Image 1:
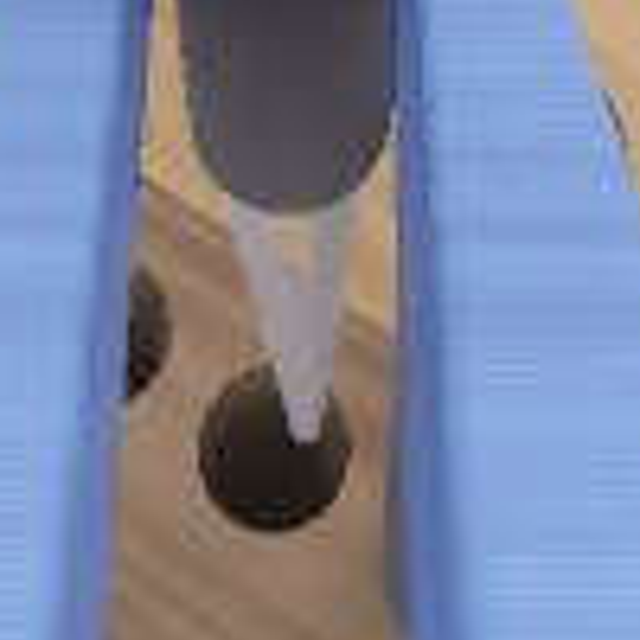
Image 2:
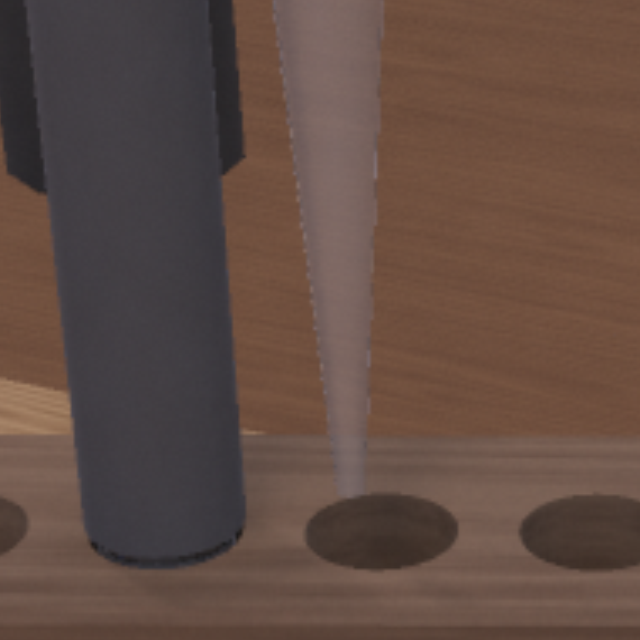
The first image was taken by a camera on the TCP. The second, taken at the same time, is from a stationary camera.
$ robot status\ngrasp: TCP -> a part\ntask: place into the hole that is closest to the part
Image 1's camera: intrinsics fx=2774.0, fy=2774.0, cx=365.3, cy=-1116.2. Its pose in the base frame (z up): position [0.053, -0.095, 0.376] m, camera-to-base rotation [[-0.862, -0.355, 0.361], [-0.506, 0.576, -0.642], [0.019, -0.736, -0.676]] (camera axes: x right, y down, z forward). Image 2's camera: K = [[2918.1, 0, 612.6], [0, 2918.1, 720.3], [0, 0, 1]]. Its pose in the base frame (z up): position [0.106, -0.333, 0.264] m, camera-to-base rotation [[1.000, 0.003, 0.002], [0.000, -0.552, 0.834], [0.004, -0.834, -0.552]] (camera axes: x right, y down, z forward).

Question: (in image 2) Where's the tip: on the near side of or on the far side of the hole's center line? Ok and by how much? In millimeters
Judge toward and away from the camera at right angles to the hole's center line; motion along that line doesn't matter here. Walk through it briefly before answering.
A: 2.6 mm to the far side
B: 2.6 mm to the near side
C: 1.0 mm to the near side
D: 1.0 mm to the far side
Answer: Image 2: tip at (351, 491), hole at (381, 531)
Image 1: tip at (305, 426), hole at (274, 447)
Let g be the gap along the axis, d the offset away from image 2's camera, and s the offset to the right in image 2
s ≈ -2.0 mm
In image 2 it looks 2.8 mm out along the axis: 0.87 g + 0.5 d = 2.8
In image 1 it looks 1.2 mm out along the axis: 0.31 g - 0.85 d + 0.43 s = 1.2
Solving: g = 3.8 mm, d = -1.0 mm
Answer: C
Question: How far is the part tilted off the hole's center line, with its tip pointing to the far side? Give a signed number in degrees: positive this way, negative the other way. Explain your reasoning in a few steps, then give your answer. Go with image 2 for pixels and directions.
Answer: If it were straight, the part would be seen about 61° from end-on
It's seen about 63° from end-on
Its tail end leans 63 - 61 = 2° to the far side, so its tip points to the near side
Answer: -2
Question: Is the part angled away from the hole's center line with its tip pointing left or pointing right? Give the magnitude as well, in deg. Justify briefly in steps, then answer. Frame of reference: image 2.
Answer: Tip at (351, 491)
30 mm back along its center line: (331, 73)
If it were straight, that would be at (329, 80)
The difference has a component of 1.8 px right
At about 15.65 px/mm, that's 1.8 / 15.65 = 0.1 mm
Its tail end leans asin(0.1 / 30) = 0° that way
Answer: 0 degrees
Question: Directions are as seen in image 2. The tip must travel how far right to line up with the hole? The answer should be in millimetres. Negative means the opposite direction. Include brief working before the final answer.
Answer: Tip at (351, 491), hole at (381, 531)
Gap along the axis ≈ 3.9 mm
Pushed straight in, it lands at (353, 539)
Its miss has a component of 28.1 px left
Scale that way ≈ 14.22 px/mm
Offset = 28.1 / 14.22 = 2.0 mm
Answer: 2.0
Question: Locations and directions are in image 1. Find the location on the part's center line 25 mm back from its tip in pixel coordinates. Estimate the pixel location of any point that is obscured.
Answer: (299, 299)
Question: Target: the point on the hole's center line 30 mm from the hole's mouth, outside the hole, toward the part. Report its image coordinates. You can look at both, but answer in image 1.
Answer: (272, 279)
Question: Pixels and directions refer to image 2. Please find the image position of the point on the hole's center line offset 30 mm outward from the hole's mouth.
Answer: (363, 129)
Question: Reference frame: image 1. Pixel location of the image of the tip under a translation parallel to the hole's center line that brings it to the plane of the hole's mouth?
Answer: (305, 446)
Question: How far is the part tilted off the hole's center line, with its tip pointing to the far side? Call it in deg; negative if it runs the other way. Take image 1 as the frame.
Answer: 2
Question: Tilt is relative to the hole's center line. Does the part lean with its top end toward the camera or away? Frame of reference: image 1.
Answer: toward
